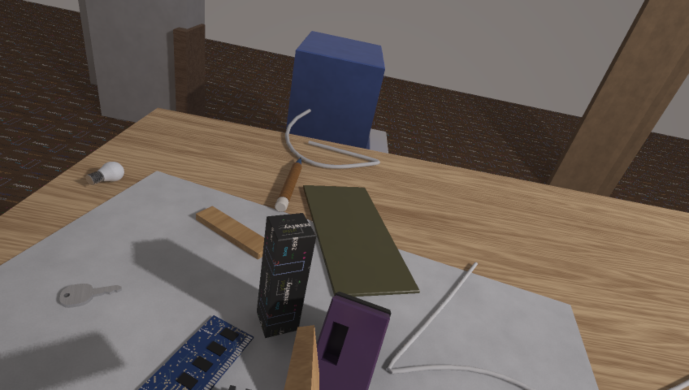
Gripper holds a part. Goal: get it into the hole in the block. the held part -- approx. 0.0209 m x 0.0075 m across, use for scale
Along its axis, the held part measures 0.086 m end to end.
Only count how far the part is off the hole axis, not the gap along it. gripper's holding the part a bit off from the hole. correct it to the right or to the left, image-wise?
to the right
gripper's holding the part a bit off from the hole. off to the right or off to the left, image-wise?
to the left
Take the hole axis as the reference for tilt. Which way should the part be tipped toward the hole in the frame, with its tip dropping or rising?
dropping
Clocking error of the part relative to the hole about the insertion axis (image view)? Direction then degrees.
CCW 25 deg
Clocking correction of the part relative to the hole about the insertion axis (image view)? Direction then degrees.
CW 25 deg
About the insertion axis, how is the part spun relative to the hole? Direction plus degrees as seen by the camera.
CCW 25°
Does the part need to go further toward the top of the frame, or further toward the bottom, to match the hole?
Further toward the bottom
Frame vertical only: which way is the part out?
Toward the top
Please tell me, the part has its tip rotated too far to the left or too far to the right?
Too far to the left.
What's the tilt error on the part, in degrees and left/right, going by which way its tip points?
9° left
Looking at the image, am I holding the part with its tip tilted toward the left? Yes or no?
Yes
